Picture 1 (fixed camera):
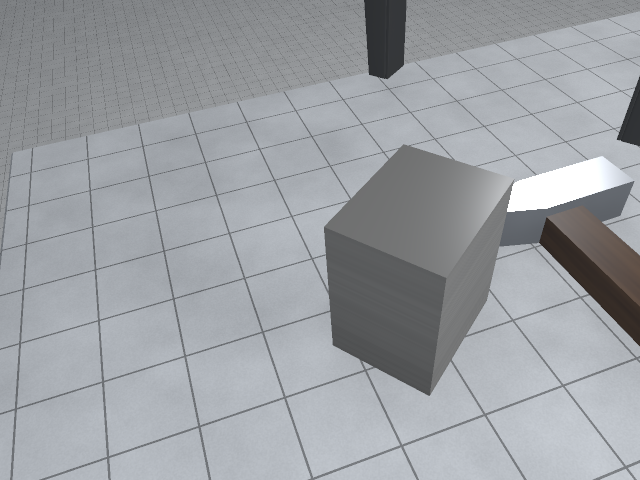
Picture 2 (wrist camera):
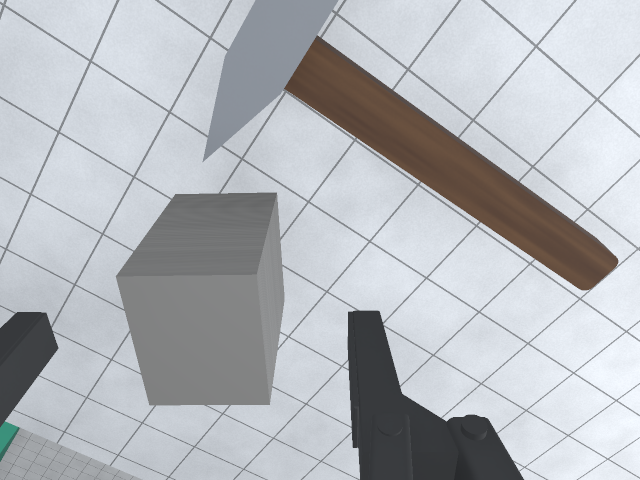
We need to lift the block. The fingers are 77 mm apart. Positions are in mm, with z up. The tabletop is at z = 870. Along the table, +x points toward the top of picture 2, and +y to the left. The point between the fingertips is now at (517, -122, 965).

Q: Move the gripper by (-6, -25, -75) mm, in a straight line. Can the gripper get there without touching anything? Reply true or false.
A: false

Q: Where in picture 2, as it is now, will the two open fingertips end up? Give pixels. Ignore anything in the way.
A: (211, 225) and (403, 223)
